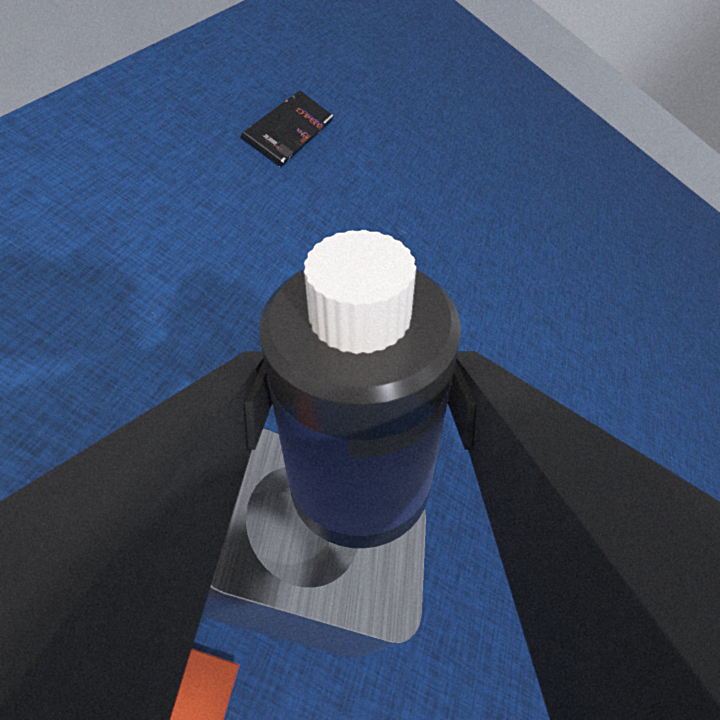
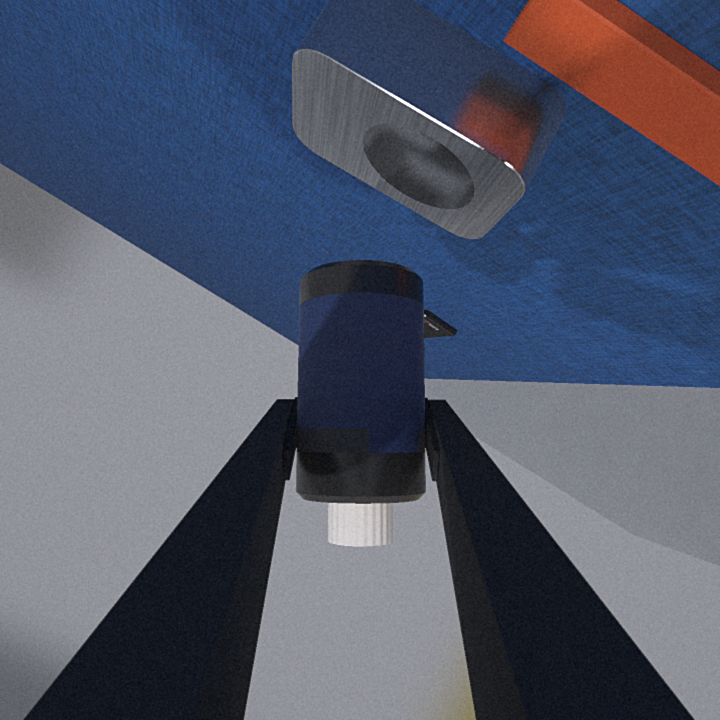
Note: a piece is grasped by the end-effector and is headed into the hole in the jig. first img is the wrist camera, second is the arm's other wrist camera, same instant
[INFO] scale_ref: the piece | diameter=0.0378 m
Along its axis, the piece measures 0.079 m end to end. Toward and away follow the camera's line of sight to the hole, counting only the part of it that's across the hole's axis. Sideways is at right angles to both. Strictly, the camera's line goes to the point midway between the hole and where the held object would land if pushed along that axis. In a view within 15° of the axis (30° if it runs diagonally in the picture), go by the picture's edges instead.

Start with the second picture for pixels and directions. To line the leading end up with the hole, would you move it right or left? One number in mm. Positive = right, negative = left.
-1.9
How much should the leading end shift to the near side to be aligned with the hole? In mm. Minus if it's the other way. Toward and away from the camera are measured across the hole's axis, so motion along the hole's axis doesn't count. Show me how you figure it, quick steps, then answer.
The second picture: leading end at (361, 277), hole at (417, 169)
The first picture: leading end at (360, 484), hole at (305, 523)
Let g be the gap along the axis, d the offset away from the second picture's camera, and s the offset to the right in the second picture
s ≈ 1.9 mm
In the second picture it looks 35.5 mm out along the axis: 0.88 g + 0.47 d = 35.5
In the first picture it looks 1.1 mm across the axis (down is positive): -0.58 d - 0.82 s = 1.1
Solving: g = 42.8 mm, d = -4.6 mm
Answer: -4.6
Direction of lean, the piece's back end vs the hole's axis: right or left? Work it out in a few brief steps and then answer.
Leading end at (361, 277)
50 mm back along its center line: (361, 441)
If it were straight, that would be at (279, 419)
The difference has a component of 81.2 px right
At about 3.38 px/mm, that's 81.2 / 3.38 = 24.0 mm
Its back end leans asin(24.0 / 50) = 29° that way, so its leading end points left
Answer: right
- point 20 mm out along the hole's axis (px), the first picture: (332, 501)
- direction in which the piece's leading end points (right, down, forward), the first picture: [0.00, 0.64, 0.77]
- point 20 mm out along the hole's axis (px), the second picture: (388, 219)
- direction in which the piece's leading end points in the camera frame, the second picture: [0.00, -0.99, 0.15]
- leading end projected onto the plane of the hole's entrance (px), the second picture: (425, 166)
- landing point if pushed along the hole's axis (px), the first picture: (297, 534)
